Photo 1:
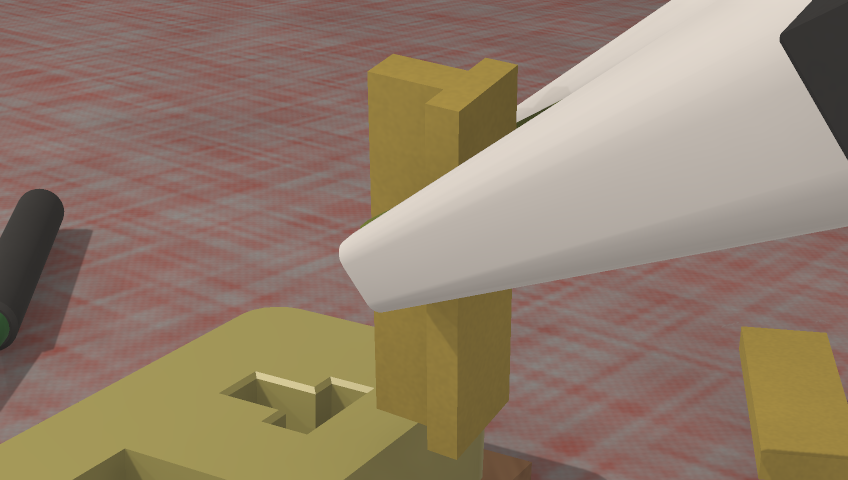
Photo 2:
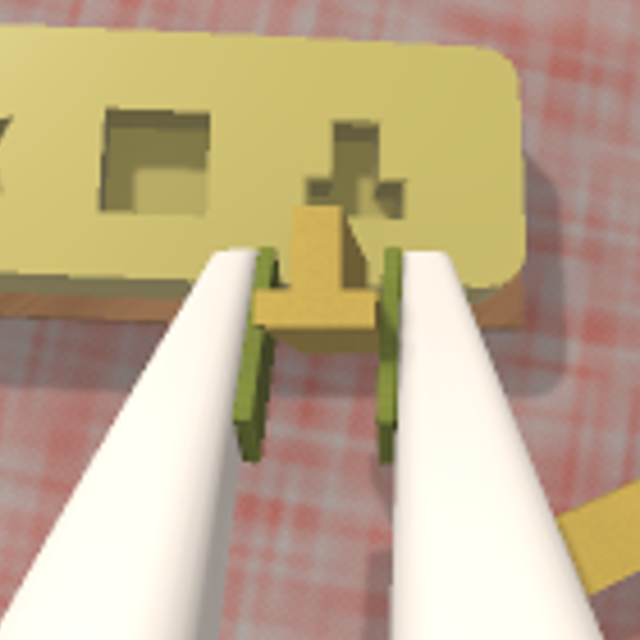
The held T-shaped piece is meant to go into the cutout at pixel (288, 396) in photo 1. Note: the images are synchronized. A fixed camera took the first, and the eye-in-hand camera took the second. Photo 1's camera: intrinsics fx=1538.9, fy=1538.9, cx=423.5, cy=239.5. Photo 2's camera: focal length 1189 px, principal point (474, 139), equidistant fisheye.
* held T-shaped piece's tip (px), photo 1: (435, 412)
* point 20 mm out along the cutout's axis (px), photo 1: (288, 263)
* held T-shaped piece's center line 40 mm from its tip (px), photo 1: (434, 142)
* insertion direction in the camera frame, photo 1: [-0.03, 0.94, 0.33]
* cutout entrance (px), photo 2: (357, 169)
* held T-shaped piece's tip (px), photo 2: (348, 308)
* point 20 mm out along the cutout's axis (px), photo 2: (372, 132)
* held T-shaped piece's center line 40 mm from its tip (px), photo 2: (322, 275)
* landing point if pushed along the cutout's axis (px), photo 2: (345, 312)
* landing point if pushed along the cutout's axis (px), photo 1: (434, 442)

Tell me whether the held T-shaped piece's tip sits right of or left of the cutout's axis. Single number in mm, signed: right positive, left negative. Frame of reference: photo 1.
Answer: 20.0

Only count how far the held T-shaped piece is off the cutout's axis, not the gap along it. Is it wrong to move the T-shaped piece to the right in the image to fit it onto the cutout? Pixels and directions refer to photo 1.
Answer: Yes

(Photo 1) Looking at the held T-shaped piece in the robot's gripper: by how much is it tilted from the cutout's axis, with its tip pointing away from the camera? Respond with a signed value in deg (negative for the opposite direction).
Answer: 11

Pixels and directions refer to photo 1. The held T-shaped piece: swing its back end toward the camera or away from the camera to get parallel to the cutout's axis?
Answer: away

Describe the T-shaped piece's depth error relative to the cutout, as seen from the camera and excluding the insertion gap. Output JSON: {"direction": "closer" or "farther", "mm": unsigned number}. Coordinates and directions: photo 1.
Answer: {"direction": "closer", "mm": 14.1}

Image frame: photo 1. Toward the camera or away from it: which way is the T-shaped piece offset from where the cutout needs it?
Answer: Toward

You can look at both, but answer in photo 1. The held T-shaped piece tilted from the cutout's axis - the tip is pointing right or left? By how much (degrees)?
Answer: right, 2°

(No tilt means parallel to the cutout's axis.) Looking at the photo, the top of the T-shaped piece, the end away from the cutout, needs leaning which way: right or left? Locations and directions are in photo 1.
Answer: right

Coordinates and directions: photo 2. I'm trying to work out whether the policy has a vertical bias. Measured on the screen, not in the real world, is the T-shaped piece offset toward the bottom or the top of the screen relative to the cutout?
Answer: Bottom

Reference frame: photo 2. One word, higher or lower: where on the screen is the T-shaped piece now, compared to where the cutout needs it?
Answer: lower
